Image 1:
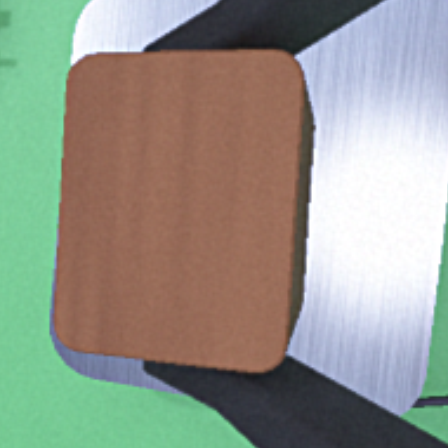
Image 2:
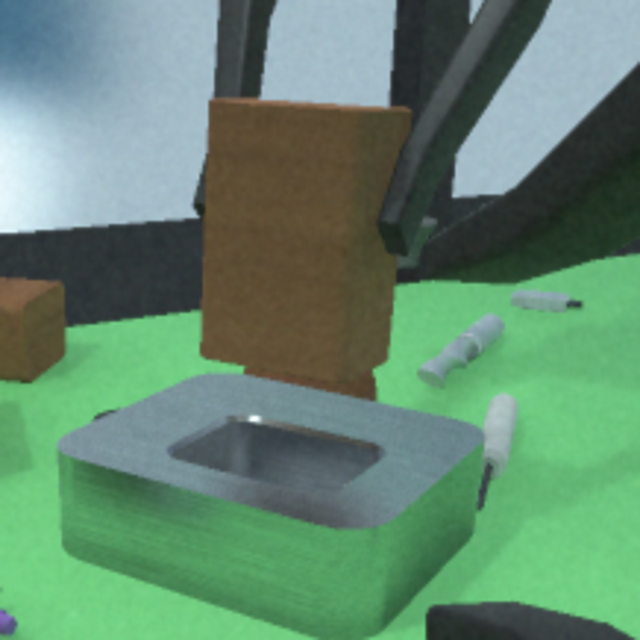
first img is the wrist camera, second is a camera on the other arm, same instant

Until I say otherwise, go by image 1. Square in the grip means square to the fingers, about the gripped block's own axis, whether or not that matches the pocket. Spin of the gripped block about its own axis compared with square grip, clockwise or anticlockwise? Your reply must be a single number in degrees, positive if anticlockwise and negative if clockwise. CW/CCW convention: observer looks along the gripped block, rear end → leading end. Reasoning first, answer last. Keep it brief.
Across its leading end, its midline runs from (219, 313) to (232, 105)
Square in the fingers, that would run from (226, 314) to (225, 105)
So it's rolled about 4° clockwise
Answer: -4

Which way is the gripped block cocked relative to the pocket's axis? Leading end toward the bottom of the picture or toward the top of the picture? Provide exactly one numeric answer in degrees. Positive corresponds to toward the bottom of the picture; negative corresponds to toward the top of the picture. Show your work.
Leading end at (226, 210)
50 mm back along its center line: (183, 208)
If it were straight, that would be at (165, 208)
The difference has a component of 0.2 px toward the bottom of the picture
At about 7.21 px/mm, that's 0.2 / 7.21 = 0.0 mm
Its rear end leans asin(0.0 / 50) = 0° that way
Answer: 0

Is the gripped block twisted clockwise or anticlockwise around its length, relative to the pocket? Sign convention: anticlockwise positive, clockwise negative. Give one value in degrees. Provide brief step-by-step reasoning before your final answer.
Across its leading end, its midline runs from (219, 313) to (232, 105)
Matched to the pocket, that would run from (215, 313) to (236, 105)
So it's rolled about 2° anticlockwise
Answer: +2

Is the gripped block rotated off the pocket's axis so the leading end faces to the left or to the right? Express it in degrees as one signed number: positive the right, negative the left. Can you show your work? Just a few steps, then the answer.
Leading end at (226, 210)
50 mm back along its center line: (183, 208)
If it were straight, that would be at (165, 208)
The difference has a component of 18.4 px to the right
At about 7.19 px/mm, that's 18.4 / 7.19 = 2.6 mm
Its rear end leans asin(2.6 / 50) = 3° that way, so its leading end points to the left
Answer: -3

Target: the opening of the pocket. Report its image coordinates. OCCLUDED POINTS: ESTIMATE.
(196, 212)

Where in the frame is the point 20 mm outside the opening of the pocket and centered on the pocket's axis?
(176, 212)

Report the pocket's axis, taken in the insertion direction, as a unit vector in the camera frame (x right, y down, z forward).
[0.41, -0.02, 0.91]

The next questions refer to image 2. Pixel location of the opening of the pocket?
(276, 450)

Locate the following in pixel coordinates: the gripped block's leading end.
(294, 358)

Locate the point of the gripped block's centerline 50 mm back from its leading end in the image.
(308, 147)

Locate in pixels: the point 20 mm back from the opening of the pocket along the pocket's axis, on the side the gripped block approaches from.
(280, 373)

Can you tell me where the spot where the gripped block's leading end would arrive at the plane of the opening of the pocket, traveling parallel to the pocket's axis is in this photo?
(291, 438)

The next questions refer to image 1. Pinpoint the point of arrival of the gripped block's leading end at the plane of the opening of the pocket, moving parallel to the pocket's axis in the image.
(242, 210)

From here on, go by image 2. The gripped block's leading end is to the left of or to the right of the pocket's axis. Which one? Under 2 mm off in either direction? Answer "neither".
Right

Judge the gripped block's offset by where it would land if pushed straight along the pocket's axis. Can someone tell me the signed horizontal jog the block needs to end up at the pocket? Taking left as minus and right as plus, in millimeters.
-3.4 mm
